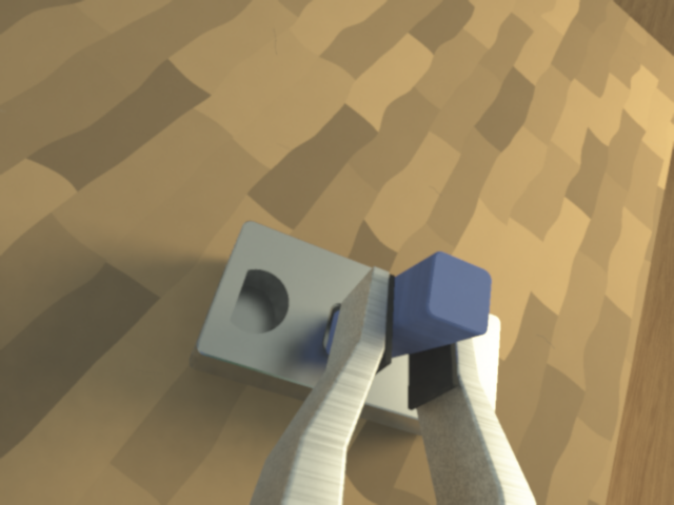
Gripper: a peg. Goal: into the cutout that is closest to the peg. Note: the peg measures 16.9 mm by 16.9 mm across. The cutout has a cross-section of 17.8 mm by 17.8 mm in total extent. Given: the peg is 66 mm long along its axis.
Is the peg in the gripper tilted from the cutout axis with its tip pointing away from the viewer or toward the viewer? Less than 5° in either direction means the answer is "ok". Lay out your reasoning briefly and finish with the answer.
If it were straight, the peg would be seen about 25° from end-on
It's seen about 25° from end-on
Its back end leans 25 - 25 = 0°
Final answer: ok
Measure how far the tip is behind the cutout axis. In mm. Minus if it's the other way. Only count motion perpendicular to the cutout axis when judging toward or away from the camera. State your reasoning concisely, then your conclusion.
Tip at (350, 338), cutout at (350, 332)
Gap along the axis ≈ 3.0 mm
Pushed straight in, it lands at (347, 339)
Its miss has a component of 5.3 px toward the viewer
Scale that way ≈ 2.42 px/mm
Offset = 5.3 / 2.42 = 2.2 mm
Final answer: -2.2
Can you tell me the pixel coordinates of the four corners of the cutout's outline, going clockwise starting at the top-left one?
(334, 303), (375, 318), (366, 362), (323, 348)
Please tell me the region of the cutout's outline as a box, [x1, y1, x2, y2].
[323, 303, 375, 362]
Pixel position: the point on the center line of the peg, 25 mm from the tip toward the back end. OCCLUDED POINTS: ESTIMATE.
(381, 325)
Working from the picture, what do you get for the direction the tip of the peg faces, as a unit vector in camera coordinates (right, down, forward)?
[-0.36, 0.34, 0.87]
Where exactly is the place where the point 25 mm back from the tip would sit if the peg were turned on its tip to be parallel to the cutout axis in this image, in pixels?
(381, 325)
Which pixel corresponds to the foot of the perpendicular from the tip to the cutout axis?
(353, 331)
